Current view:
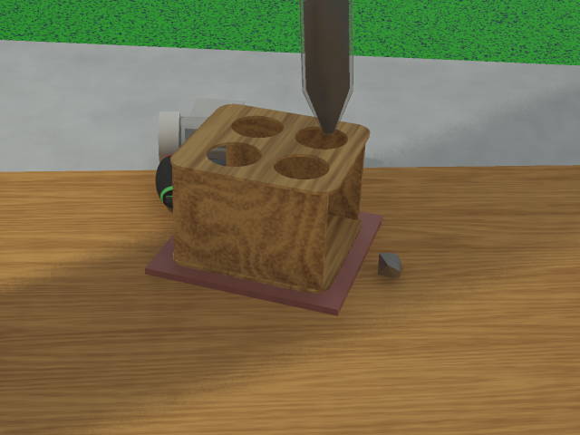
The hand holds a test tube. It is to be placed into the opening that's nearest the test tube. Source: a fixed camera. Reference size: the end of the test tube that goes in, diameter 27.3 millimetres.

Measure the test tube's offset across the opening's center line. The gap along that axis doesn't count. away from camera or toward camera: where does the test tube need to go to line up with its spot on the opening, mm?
toward camera, 5.4 mm
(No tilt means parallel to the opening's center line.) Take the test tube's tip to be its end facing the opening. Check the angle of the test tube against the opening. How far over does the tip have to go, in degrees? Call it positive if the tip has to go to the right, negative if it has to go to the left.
-4.7°
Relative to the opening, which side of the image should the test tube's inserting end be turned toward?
Left
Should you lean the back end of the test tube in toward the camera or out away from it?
toward
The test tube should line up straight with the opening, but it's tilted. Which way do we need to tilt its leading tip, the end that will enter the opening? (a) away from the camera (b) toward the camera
a
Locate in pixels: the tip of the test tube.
(328, 132)
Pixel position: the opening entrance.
(321, 137)
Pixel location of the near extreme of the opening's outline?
(320, 149)
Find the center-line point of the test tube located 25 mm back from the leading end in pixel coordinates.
(327, 88)
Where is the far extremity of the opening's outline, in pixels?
(322, 126)
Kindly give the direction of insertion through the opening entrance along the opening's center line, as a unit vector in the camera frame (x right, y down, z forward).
[-0.04, 0.86, 0.50]
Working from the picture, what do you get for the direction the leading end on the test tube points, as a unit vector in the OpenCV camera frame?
[0.04, 0.89, 0.45]
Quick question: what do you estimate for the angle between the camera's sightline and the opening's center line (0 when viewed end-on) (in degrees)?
64.6
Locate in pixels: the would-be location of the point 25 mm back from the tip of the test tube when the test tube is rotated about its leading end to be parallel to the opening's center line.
(331, 89)
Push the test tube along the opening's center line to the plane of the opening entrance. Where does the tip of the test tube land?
(328, 133)
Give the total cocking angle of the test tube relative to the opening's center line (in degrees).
5.6
